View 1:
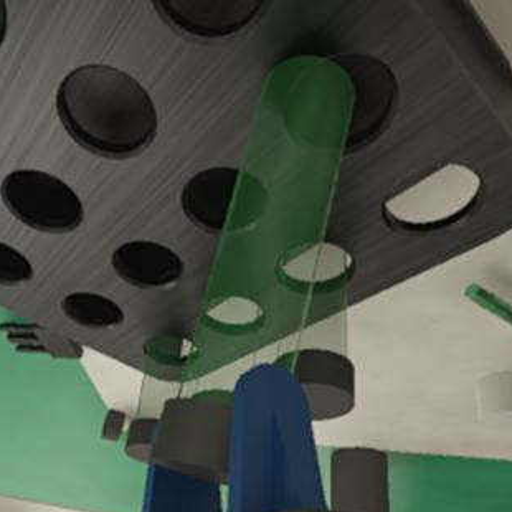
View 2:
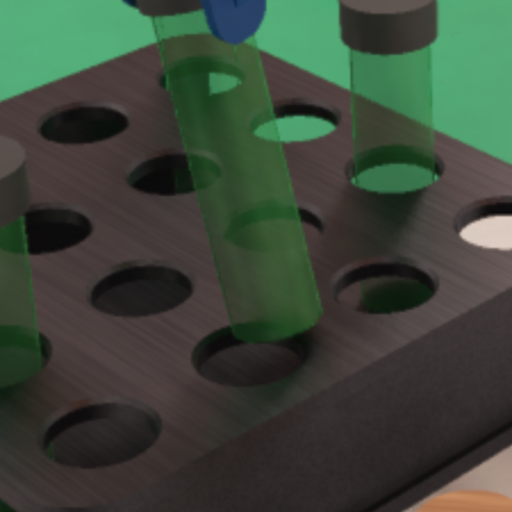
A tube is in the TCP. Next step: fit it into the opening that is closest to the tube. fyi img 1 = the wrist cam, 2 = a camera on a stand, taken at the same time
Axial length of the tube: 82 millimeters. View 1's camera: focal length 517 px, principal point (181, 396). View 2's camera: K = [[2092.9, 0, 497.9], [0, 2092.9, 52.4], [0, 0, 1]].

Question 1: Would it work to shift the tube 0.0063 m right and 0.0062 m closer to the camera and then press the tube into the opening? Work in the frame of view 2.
No. That move goes the wrong way. Swing the tube's back end 9 degrees right and 10 degrees closer to the camera, pivoting on its tip. Move the tube 0.0063 m left and 0.0062 m closer to the camera. Then push it straight in.
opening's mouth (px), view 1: (339, 109)
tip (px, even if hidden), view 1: (308, 93)
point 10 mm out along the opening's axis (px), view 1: (339, 140)
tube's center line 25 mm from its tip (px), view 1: (282, 195)
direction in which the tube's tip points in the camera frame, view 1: [0.26, -0.94, 0.23]
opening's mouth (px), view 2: (249, 353)
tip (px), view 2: (278, 325)
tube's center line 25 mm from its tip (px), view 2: (250, 214)
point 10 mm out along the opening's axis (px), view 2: (246, 311)
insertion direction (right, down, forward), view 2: [0.01, 0.90, 0.43]
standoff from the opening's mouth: 0.0022 m
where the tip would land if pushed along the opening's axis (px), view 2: (279, 334)
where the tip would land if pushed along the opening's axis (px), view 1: (308, 86)
